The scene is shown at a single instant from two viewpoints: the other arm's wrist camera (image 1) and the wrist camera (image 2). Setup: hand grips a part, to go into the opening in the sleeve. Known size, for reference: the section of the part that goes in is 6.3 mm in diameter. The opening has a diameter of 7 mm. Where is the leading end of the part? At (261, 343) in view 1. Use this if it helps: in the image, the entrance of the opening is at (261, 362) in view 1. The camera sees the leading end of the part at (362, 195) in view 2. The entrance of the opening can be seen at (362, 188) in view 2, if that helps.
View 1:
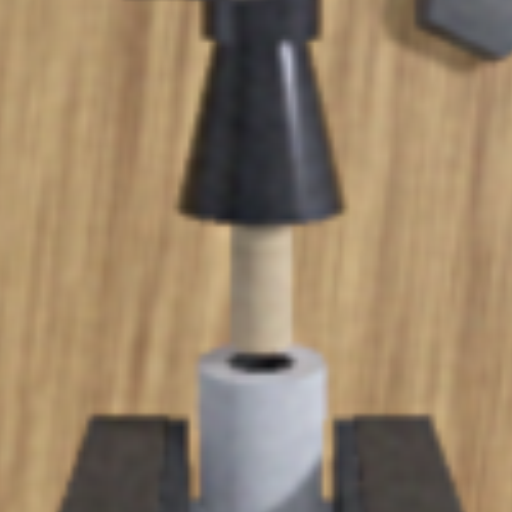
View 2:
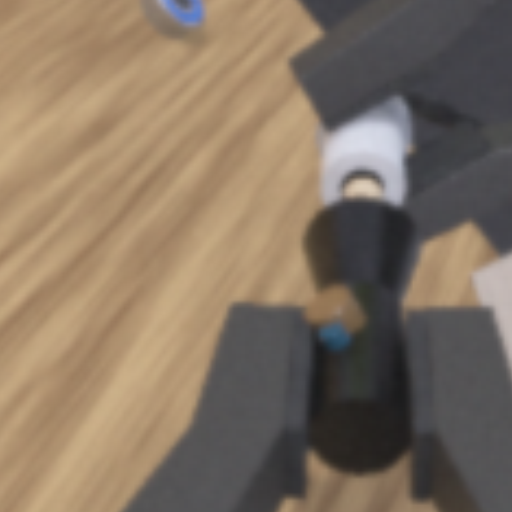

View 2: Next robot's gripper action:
It's lined up and straight, so push it straight in.
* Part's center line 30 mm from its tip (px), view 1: (261, 55)
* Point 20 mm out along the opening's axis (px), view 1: (261, 175)
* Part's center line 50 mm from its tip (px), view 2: (359, 411)
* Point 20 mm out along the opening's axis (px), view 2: (361, 259)
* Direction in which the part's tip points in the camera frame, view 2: [0.03, -0.49, 0.87]
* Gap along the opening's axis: 2.0 mm
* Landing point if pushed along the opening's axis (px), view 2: (362, 188)
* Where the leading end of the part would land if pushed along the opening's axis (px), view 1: (261, 362)
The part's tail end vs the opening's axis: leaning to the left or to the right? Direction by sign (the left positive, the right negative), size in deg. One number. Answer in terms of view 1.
0
